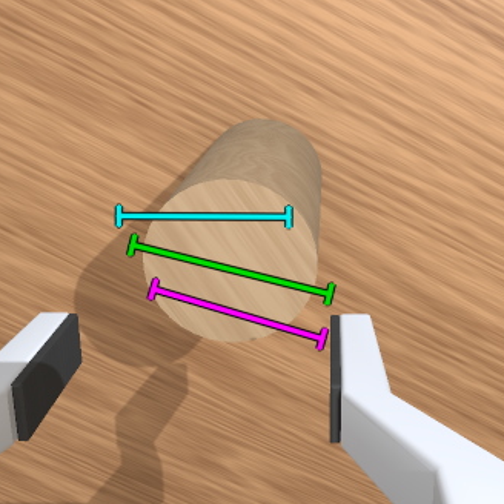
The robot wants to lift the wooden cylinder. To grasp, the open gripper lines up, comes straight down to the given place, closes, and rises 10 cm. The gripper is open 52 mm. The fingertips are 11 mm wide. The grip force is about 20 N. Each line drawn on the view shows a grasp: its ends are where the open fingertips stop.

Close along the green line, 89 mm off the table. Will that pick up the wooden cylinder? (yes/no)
no
